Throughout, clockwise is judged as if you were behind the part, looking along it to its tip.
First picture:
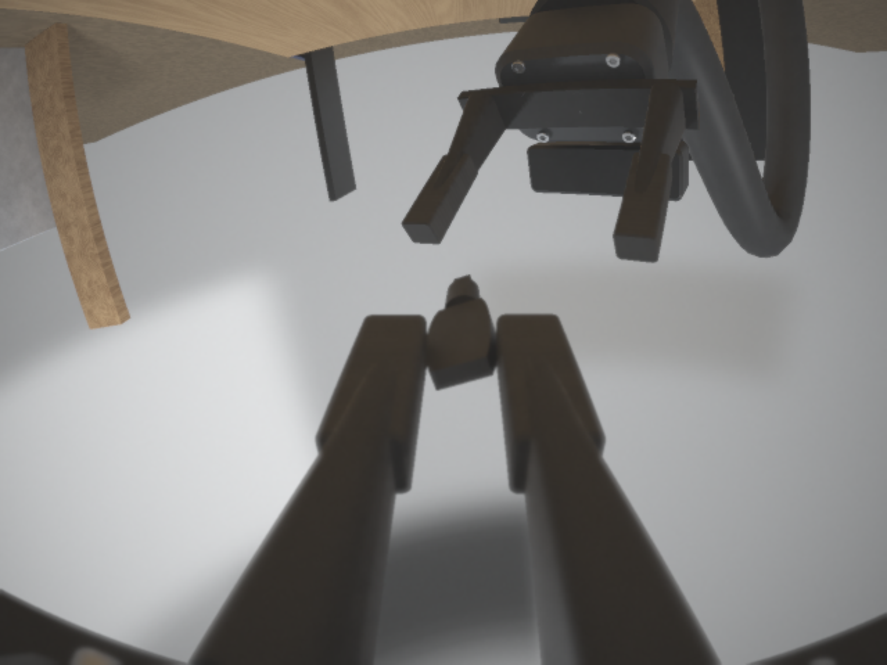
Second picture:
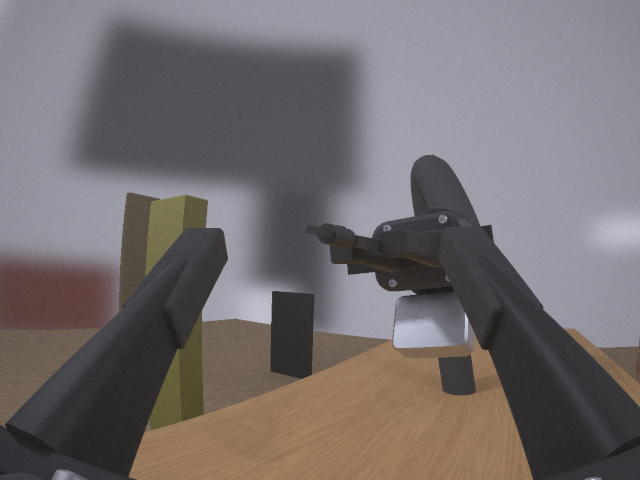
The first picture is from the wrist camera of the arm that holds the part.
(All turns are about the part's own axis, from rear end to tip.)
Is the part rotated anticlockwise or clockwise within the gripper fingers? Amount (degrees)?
anticlockwise, 18°

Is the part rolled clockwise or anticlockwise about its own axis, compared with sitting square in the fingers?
anticlockwise
